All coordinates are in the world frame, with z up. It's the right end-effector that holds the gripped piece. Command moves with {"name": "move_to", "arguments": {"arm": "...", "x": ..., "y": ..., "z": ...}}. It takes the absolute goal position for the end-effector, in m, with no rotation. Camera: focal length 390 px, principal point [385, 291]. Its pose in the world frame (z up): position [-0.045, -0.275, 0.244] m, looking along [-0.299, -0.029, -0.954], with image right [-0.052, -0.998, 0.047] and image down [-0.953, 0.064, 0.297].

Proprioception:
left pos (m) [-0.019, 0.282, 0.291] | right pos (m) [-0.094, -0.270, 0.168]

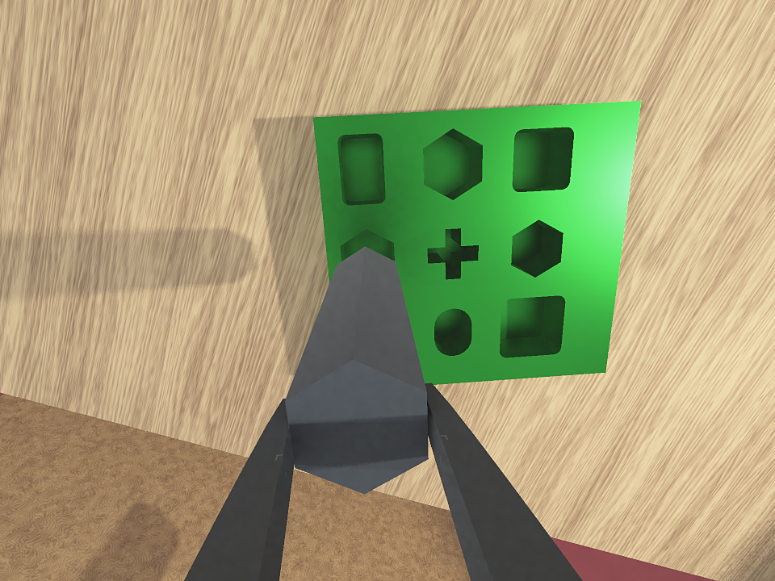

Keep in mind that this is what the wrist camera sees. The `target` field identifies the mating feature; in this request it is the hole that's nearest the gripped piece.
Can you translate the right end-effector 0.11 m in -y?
{"name": "move_to", "arguments": {"arm": "right", "x": -0.094, "y": -0.380, "z": 0.168}}
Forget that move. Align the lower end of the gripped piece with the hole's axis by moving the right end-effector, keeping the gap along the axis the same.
{"name": "move_to", "arguments": {"arm": "right", "x": -0.093, "y": -0.271, "z": 0.168}}
